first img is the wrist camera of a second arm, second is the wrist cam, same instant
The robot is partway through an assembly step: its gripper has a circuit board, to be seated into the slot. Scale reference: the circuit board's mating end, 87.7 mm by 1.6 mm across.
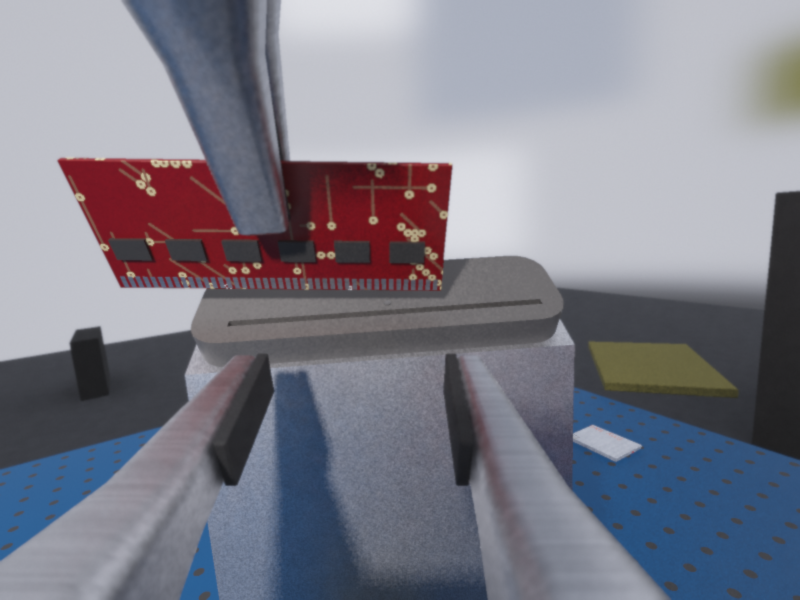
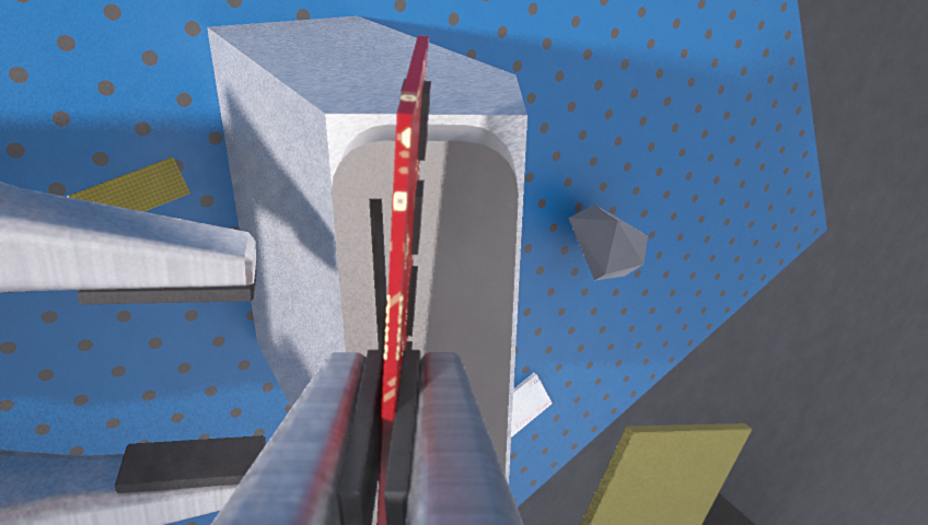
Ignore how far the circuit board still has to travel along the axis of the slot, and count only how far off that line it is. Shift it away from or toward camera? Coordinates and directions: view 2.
Away
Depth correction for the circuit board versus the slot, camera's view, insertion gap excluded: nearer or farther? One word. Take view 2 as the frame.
farther
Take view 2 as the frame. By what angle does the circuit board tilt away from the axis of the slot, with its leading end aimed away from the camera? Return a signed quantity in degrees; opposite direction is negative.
-2
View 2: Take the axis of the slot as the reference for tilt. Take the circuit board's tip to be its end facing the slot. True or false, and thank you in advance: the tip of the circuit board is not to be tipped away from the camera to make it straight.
False
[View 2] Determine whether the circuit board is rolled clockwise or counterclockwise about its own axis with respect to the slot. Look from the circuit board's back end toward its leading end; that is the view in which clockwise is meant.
clockwise
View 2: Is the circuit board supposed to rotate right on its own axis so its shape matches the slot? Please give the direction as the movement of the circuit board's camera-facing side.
no
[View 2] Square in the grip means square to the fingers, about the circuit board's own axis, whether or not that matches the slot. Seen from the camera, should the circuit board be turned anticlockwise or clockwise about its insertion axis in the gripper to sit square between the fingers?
Anticlockwise
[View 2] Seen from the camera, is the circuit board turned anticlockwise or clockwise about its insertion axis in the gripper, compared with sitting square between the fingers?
Clockwise
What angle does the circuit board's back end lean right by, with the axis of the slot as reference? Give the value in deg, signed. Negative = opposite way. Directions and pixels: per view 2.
0
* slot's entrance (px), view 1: (388, 312)
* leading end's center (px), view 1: (282, 288)
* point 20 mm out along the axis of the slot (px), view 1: (385, 252)
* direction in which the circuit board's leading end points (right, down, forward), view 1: [-0.02, 0.77, 0.63]
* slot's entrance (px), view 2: (387, 403)
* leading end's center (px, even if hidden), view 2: (406, 297)
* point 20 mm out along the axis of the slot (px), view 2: (375, 477)
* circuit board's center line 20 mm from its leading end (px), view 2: (396, 371)
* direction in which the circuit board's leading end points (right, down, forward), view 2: [0.00, -0.49, 0.87]
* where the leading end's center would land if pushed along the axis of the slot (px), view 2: (409, 277)
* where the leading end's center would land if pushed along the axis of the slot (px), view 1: (286, 307)
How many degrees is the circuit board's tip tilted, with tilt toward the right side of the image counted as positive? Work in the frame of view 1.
-2°
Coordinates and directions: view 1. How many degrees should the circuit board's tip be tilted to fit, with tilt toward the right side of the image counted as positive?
2°
